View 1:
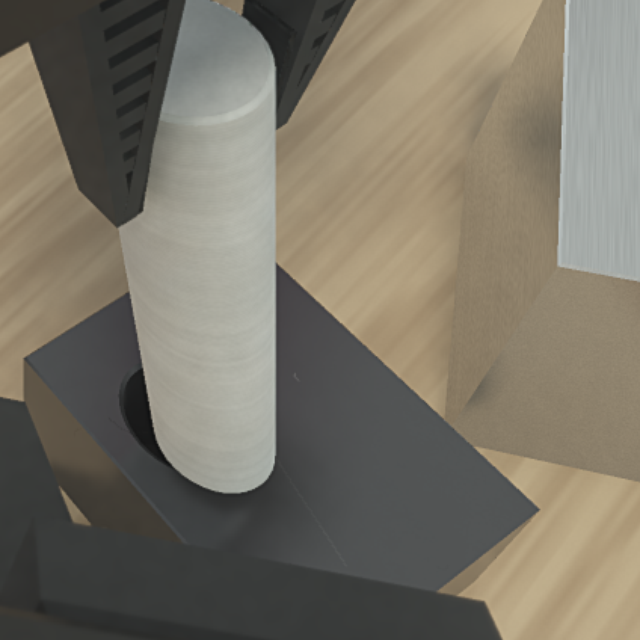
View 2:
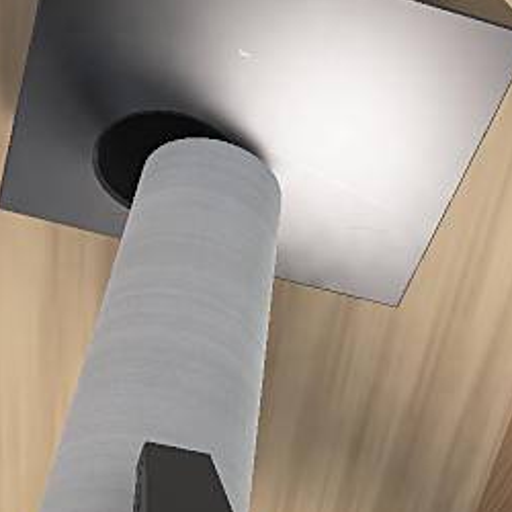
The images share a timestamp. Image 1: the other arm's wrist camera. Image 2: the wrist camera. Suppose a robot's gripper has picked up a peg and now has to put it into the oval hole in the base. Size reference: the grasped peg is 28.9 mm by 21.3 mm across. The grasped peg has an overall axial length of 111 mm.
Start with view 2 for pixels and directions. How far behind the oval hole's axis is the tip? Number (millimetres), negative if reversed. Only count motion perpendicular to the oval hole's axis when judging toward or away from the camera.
3.2
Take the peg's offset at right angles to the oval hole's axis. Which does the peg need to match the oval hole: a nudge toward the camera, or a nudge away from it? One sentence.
It needs a nudge toward the camera.
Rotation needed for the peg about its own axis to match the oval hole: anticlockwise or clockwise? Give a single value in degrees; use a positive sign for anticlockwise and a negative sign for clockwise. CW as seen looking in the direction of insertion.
-1
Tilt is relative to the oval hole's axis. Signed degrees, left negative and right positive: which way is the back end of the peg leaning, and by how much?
-9°
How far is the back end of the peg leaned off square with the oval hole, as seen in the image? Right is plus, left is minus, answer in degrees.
-9°
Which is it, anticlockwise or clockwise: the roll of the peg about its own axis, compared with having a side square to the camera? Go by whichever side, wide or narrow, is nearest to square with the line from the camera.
Clockwise
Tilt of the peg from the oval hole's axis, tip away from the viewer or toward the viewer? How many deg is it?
5° toward
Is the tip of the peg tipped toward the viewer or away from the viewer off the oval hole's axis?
Toward
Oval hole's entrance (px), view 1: [181, 415]
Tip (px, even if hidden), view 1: [213, 439]
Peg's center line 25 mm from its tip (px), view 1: [207, 378]
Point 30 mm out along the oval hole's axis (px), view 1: [199, 342]
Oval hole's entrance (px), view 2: [167, 167]
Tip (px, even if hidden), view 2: [212, 185]
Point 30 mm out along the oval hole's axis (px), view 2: [169, 238]
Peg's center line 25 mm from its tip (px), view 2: [198, 255]
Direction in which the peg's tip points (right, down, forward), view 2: [0.15, -0.68, 0.72]
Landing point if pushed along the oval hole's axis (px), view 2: [211, 178]
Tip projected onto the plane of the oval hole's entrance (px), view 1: [211, 446]
